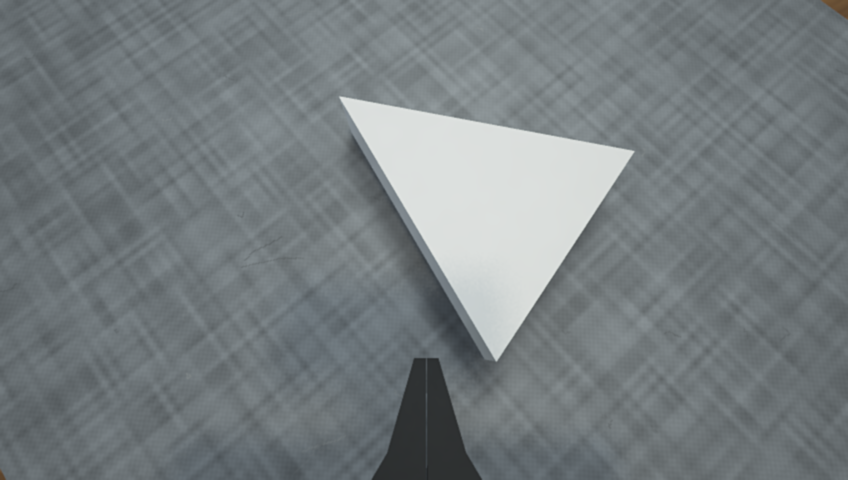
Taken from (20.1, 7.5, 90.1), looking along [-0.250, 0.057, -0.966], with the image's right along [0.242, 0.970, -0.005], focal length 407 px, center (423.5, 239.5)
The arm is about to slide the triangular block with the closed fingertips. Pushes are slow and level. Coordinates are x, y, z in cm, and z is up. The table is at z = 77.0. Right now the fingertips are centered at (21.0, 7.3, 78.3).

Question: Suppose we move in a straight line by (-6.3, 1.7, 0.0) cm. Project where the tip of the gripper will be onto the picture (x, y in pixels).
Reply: (429, 162)

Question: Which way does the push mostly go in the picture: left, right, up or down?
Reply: up

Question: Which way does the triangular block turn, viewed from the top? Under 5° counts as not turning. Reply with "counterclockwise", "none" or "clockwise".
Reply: clockwise
